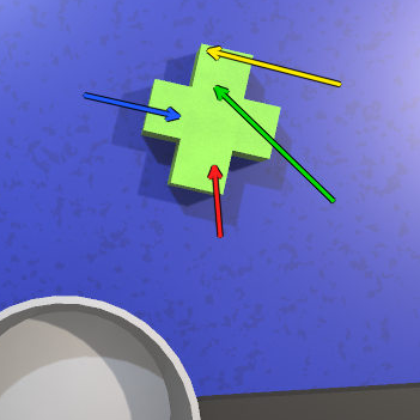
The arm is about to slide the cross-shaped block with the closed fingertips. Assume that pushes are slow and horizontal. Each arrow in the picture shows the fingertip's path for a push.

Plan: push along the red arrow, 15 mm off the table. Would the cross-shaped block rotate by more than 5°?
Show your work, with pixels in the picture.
The push goes from [220, 235] to [214, 167].
In the picture, it goes mostly up.
The center of mass is at [209, 121].
The push's line passes through the center of mass.
Pushing up, through the center of mass, slides it with almost no turn.
Answer: No
